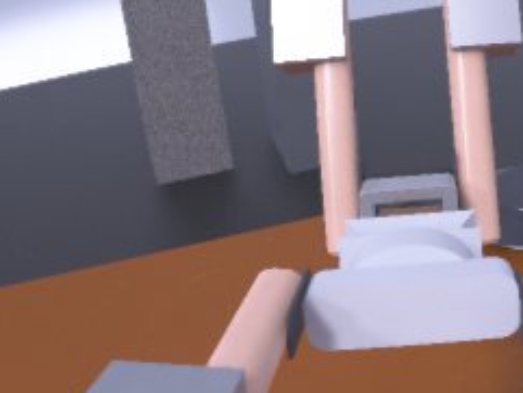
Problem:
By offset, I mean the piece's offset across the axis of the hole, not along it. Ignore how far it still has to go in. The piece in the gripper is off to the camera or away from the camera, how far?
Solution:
To the camera, 1.1 mm.

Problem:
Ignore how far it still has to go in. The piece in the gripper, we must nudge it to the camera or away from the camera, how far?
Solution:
Away from the camera, 1.1 mm.

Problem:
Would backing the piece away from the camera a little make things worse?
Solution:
No
